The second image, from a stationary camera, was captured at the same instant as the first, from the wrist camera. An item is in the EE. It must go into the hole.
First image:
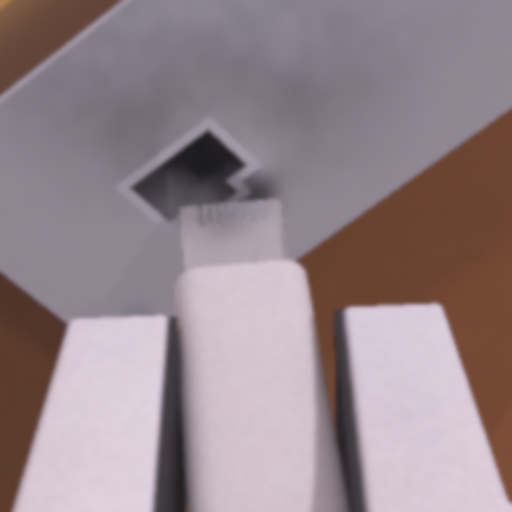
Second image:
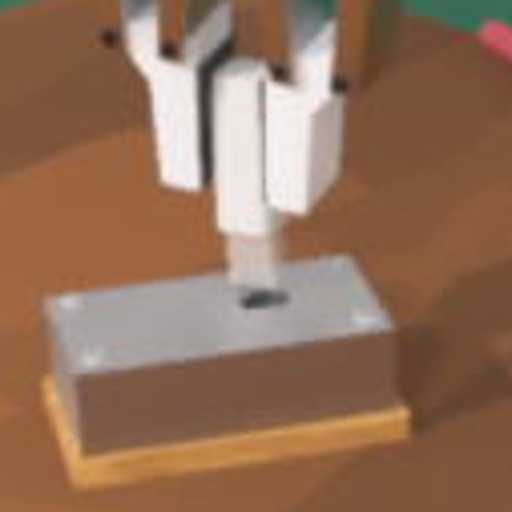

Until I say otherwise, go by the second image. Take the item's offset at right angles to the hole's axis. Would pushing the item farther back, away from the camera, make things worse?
Yes
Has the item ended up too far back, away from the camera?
Yes
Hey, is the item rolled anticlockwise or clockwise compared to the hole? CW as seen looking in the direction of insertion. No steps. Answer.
Clockwise
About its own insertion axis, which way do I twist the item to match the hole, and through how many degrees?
Counterclockwise, through 37.8 degrees.
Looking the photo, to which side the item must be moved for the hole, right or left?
Right
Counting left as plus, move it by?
-2 mm
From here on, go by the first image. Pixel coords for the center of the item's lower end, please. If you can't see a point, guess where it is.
x=230, y=223
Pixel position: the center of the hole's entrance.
x=188, y=176
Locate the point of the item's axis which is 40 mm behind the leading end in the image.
x=264, y=496
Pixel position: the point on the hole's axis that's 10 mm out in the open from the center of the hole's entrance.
x=193, y=230
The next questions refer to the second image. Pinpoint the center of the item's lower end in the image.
x=257, y=280
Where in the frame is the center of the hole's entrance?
x=265, y=301
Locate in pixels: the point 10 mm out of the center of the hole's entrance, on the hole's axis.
x=263, y=263
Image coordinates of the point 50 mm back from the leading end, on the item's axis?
x=247, y=85
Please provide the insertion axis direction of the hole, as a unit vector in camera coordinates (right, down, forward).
[0.05, 0.90, 0.44]
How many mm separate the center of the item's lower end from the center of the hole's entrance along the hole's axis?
2 mm
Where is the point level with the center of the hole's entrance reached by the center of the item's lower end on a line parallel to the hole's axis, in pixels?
x=258, y=288
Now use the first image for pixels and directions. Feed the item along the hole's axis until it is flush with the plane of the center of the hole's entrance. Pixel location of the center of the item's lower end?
x=229, y=212
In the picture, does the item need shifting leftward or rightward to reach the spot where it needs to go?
It needs shifting leftward.
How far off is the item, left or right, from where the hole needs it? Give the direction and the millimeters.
4 mm right
